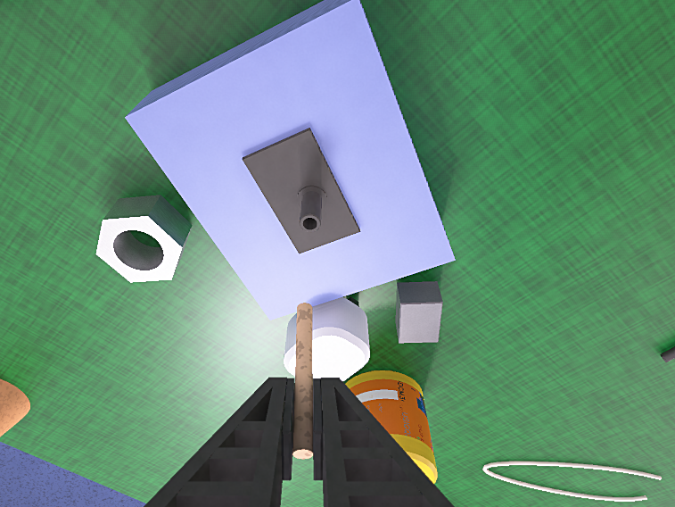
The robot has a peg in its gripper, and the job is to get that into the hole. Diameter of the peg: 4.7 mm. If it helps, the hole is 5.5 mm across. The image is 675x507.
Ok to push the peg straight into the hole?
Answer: No. Swing the peg's tail end 3° left and 5° towards the camera, pivoting on its tip. Move the peg 2.4 mm towards the camera. Then push it straight in.
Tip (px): [304, 307]
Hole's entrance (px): [310, 223]
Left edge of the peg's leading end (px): [297, 307]
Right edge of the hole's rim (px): [317, 224]
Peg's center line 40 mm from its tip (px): [303, 432]
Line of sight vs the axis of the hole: 33°
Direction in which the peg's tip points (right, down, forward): [0.00, -0.65, 0.76]
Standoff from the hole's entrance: 43.6 mm
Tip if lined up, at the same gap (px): [304, 302]
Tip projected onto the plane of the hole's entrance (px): [310, 229]
